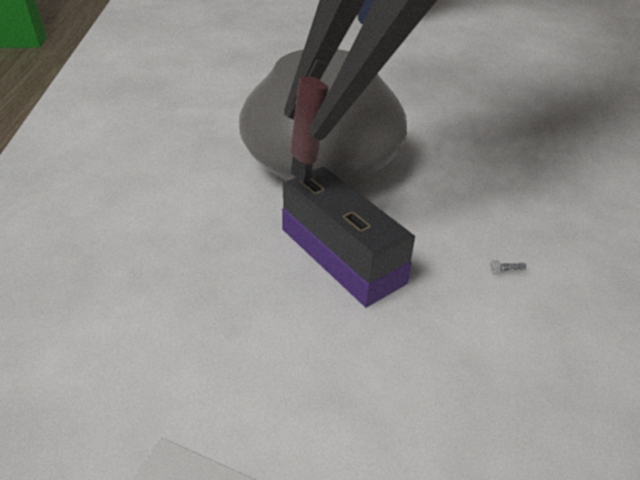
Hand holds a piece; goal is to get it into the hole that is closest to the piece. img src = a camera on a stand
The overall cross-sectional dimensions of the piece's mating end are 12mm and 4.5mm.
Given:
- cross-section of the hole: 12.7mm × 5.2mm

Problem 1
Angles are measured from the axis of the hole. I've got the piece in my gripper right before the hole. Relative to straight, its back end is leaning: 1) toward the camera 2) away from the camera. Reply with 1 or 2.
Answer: 2
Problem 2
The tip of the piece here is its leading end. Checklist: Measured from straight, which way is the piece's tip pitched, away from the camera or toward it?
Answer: The tip is pitched 6° toward the camera.
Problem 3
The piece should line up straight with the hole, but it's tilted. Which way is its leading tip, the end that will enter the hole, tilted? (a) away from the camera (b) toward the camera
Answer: b
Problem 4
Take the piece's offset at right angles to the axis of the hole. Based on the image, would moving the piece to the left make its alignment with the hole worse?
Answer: Yes
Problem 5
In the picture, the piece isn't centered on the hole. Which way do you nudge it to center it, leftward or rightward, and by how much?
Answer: Rightward, 6.1 mm
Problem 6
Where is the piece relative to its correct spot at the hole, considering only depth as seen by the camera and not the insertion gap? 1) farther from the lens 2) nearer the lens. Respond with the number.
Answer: 2
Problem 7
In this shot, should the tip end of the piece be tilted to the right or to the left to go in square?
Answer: It should be tilted to the right.
